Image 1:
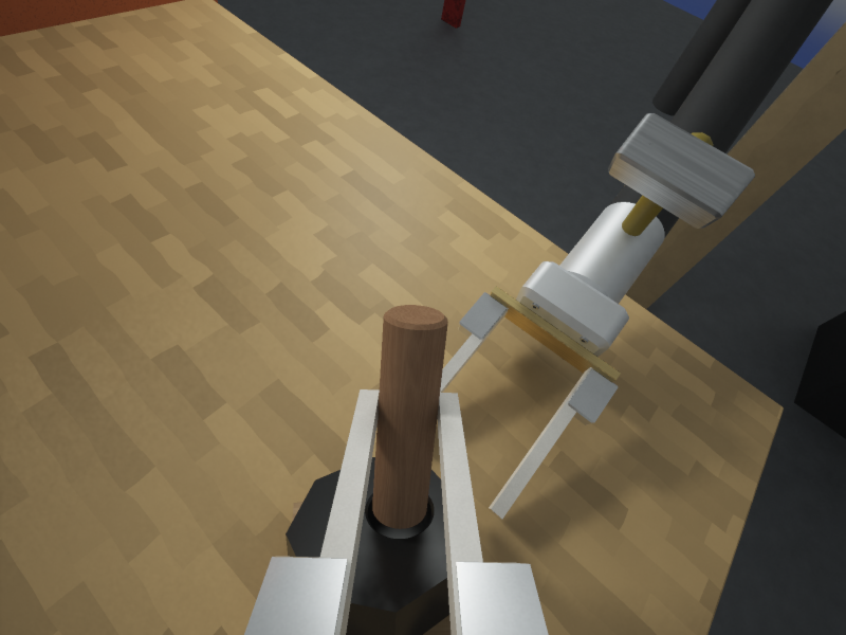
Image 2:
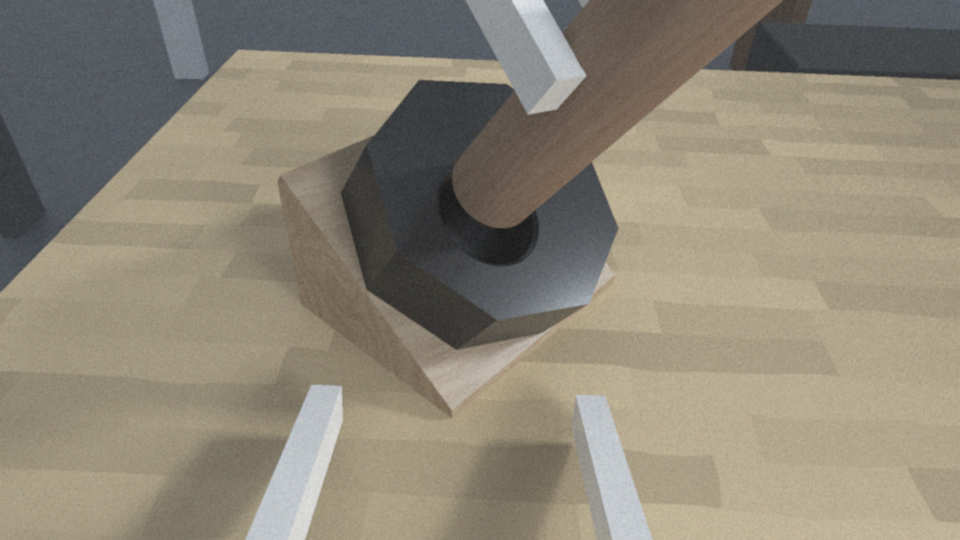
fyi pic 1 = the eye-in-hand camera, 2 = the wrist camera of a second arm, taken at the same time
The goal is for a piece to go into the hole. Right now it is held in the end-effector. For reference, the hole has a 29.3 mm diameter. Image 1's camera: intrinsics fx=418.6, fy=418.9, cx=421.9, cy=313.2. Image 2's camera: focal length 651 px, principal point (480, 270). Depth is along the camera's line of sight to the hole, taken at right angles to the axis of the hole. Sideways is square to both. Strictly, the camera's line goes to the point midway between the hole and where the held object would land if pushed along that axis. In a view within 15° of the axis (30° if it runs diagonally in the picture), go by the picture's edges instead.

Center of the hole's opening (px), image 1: (399, 508)
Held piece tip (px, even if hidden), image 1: (399, 509)
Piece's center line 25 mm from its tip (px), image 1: (403, 463)
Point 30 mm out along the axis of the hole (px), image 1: (401, 457)
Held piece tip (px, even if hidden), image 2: (490, 189)
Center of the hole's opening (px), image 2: (489, 214)
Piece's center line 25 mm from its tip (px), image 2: (537, 142)
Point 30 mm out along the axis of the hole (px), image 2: (546, 155)
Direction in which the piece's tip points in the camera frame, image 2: [-0.43, 0.35, 0.83]
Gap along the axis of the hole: 0.51 cm
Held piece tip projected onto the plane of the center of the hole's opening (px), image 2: (482, 199)
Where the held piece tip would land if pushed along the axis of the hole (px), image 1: (399, 517)
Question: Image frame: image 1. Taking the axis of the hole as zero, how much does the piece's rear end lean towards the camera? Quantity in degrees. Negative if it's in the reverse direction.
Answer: -3
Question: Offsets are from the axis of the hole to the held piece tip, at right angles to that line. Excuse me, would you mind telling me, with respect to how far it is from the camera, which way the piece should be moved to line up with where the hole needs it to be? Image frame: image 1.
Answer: Farther from the camera
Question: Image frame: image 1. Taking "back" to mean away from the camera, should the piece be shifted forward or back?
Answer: back
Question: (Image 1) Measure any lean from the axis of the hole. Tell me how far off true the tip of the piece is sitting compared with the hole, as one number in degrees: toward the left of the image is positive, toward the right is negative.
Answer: 2°
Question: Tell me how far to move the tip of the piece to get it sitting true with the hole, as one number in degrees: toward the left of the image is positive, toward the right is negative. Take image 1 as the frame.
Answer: -2°
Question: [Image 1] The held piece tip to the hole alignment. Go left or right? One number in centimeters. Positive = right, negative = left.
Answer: +0.01
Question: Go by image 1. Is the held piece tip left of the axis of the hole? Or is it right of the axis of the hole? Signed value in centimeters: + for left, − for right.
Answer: +0.01
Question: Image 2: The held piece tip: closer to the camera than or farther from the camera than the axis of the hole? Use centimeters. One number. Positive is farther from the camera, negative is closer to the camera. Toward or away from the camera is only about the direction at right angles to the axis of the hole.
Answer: +0.21
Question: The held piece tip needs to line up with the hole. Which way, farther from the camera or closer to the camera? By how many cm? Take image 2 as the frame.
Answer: 0.21 cm closer
